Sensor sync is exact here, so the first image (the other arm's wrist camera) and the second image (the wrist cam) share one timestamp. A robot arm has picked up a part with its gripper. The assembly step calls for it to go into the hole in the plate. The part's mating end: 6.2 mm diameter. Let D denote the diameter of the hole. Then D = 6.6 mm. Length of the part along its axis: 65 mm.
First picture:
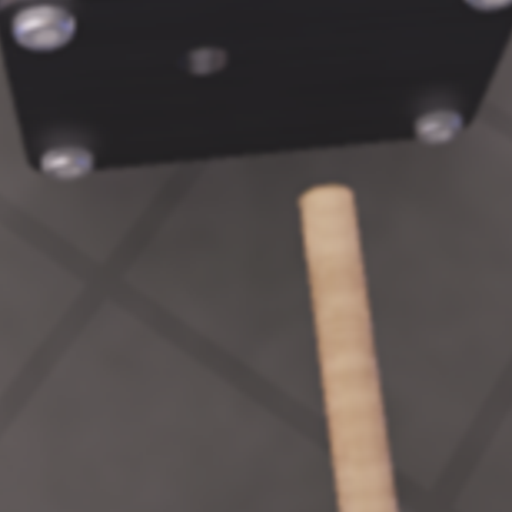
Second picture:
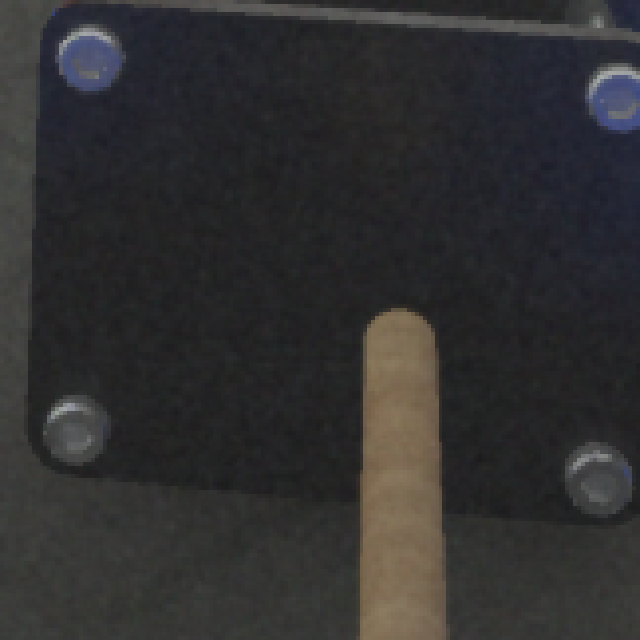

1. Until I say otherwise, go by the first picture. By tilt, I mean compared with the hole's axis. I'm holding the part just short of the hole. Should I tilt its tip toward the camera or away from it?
Away from the camera.
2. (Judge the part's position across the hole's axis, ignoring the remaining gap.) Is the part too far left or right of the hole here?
right
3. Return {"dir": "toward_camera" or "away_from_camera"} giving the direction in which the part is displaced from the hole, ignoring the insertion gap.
{"dir": "away_from_camera"}
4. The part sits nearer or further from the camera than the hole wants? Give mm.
Further, 4.6 mm.
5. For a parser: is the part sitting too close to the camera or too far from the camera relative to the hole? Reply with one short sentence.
It is too far from the camera.
